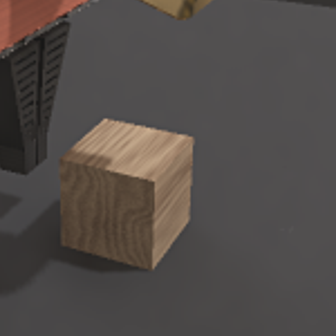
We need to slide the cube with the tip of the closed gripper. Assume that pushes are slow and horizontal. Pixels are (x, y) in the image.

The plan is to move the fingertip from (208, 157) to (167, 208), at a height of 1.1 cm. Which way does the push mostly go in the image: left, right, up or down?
down

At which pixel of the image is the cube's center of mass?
(127, 191)

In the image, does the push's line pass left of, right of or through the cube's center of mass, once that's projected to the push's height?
Right of it

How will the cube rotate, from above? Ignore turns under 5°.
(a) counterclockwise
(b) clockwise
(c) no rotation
b
